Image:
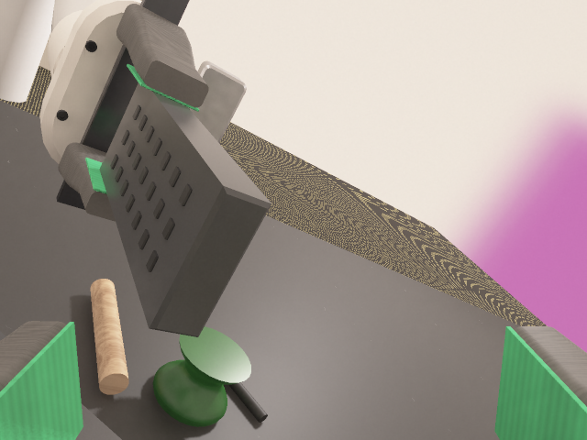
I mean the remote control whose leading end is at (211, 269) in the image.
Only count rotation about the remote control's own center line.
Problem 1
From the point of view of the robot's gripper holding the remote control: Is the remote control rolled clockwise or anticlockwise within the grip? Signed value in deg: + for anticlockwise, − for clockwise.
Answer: 0
